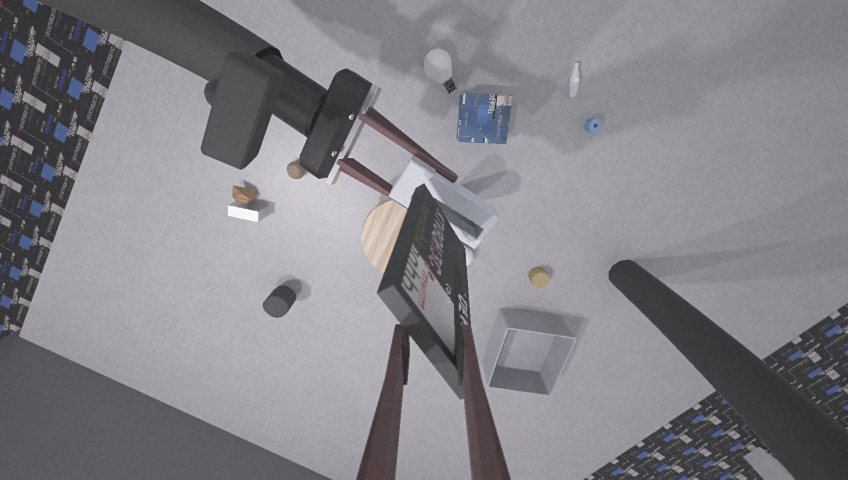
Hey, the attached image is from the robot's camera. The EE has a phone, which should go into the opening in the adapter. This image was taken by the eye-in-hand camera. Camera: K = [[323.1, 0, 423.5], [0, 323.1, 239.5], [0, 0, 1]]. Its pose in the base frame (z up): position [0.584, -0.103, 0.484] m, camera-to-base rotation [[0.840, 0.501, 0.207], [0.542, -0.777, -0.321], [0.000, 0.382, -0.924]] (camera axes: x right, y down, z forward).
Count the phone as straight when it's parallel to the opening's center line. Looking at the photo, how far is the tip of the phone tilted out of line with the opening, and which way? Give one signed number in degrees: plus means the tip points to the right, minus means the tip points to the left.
4°
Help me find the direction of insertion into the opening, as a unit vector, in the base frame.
[0.00, 0.04, -1.00]
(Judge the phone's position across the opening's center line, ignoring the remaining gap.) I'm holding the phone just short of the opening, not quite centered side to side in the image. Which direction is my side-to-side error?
Leftward.
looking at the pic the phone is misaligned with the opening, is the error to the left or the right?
to the left
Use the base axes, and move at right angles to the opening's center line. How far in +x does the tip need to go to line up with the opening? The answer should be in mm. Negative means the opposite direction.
5.3
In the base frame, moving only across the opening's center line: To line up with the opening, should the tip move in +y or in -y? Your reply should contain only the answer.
+y
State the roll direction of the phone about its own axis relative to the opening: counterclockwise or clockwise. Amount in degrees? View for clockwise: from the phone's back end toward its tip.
clockwise, 25 degrees
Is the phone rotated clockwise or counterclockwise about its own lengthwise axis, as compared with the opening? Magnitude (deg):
clockwise, 25 degrees
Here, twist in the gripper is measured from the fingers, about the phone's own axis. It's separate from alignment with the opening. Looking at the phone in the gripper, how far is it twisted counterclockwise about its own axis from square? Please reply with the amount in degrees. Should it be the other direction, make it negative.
31
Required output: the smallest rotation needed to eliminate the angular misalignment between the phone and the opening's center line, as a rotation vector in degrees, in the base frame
[-3, 2, 0]
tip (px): (441, 219)
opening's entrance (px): (448, 214)
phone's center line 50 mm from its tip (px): (438, 248)
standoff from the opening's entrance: 13.8 mm
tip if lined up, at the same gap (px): (449, 220)
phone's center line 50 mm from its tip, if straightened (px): (443, 247)
